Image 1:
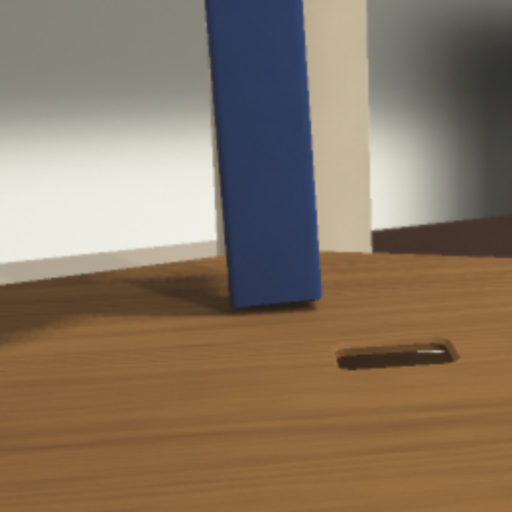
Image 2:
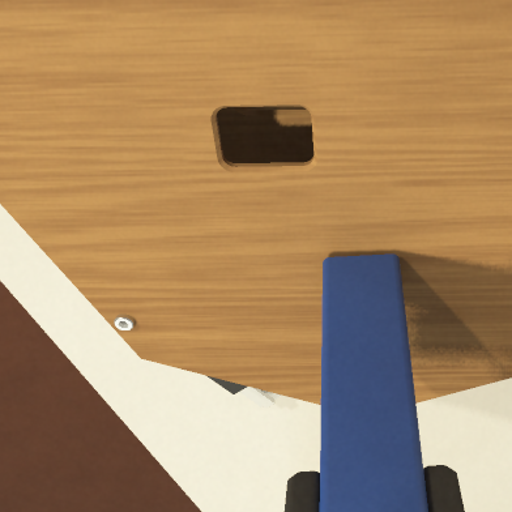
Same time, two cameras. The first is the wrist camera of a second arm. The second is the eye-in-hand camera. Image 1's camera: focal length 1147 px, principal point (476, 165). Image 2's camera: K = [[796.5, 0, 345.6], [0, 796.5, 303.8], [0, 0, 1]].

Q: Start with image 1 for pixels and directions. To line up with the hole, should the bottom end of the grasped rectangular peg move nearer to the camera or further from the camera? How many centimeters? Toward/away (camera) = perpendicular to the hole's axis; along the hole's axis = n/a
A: Nearer, 3.16 cm

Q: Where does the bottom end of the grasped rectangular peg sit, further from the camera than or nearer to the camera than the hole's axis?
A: Further

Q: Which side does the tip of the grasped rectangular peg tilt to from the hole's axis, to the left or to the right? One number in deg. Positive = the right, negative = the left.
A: 2

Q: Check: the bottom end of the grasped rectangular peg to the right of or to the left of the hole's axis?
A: Left

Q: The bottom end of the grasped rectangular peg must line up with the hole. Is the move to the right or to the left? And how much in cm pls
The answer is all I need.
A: Right, 1.95 cm

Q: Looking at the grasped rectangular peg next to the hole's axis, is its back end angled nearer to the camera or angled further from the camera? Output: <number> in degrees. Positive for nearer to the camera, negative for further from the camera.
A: 4

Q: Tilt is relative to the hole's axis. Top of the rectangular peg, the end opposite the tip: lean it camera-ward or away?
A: Away
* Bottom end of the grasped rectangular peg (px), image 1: (275, 295)
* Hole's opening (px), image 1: (393, 352)
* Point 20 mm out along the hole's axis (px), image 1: (391, 227)
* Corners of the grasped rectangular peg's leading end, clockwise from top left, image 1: (232, 291), (315, 283), (320, 300), (233, 309)
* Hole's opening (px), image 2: (265, 139)
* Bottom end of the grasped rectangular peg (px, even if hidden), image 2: (361, 275)
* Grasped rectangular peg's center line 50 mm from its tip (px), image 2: (371, 457)
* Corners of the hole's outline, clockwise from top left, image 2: (213, 109), (310, 108), (314, 167), (223, 169)
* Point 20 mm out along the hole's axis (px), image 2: (254, 202)
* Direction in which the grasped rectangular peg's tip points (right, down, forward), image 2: [-0.02, -0.63, 0.78]
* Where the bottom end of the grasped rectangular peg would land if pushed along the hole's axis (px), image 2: (361, 269)
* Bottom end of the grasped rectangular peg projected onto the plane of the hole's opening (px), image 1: (276, 306)

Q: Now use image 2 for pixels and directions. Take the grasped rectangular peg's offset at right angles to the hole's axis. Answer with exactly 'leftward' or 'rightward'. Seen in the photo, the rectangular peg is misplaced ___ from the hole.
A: rightward

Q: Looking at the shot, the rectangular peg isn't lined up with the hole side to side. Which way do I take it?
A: Left
